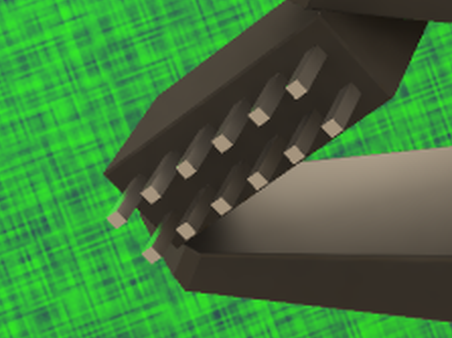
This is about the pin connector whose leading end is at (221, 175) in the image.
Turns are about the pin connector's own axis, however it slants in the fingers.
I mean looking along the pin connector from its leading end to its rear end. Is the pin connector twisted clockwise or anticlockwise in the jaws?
Clockwise

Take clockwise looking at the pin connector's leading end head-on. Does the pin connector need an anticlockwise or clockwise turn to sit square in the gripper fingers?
Anticlockwise

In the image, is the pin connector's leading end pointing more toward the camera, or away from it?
Toward
